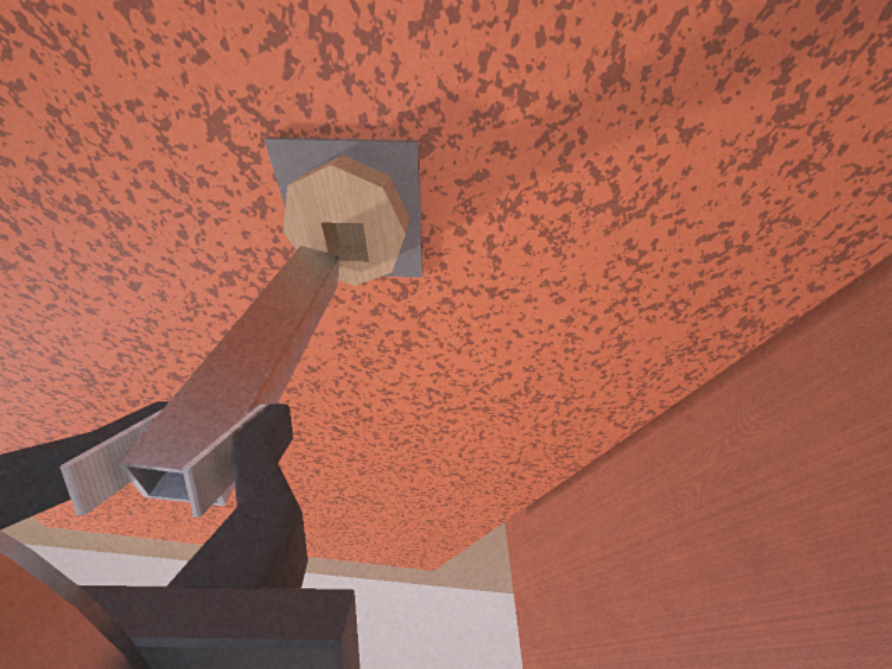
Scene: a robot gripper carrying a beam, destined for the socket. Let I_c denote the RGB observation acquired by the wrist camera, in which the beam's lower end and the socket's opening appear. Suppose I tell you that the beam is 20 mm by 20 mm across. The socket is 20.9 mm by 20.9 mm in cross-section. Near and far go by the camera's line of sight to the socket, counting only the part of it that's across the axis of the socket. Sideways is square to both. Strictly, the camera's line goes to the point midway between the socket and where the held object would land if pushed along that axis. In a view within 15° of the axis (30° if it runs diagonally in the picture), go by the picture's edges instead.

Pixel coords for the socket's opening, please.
[346, 242]
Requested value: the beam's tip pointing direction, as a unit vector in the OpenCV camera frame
[0.01, -0.65, 0.76]
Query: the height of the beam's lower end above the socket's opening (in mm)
6.8
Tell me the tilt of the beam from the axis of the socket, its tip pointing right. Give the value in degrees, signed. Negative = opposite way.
0
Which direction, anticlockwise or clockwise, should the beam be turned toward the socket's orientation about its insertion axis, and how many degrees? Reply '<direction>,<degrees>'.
anticlockwise,15
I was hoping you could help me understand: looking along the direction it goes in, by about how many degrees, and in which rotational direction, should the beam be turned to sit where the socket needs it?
15° counterclockwise
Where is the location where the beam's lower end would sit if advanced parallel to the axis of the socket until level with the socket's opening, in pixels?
[323, 261]
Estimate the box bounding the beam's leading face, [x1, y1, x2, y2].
[299, 245, 340, 288]
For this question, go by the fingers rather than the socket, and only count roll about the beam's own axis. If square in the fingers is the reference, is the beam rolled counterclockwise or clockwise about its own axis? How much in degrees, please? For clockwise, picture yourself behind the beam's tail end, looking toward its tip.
15 degrees clockwise
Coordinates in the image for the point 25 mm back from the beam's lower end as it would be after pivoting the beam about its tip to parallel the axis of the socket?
[302, 294]
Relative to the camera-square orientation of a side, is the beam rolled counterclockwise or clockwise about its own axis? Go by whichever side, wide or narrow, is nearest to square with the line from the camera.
Counterclockwise
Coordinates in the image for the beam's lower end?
[319, 267]
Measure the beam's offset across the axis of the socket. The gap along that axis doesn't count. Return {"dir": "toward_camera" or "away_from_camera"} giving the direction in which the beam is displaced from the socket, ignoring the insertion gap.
{"dir": "away_from_camera"}
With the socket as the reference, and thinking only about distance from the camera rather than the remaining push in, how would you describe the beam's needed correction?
Closer to the camera
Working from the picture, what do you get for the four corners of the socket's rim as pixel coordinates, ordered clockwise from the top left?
[320, 222], [363, 223], [369, 261], [330, 260]
